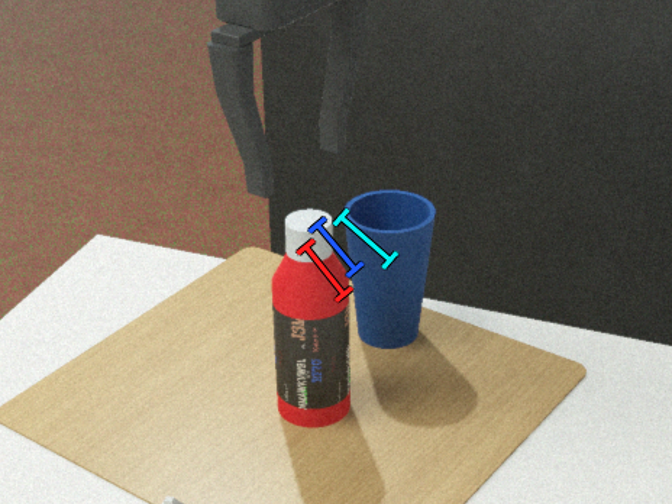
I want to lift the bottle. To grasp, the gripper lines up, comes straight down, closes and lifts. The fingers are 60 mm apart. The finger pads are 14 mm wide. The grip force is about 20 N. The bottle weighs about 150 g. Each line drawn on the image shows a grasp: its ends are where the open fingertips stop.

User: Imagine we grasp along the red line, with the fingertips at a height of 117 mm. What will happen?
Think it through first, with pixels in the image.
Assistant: Open fingertips: (305, 246) and (343, 294)
Way in: a finger hits the bottle at (311, 209).
Answer: A finger hits the bottle on the way in.
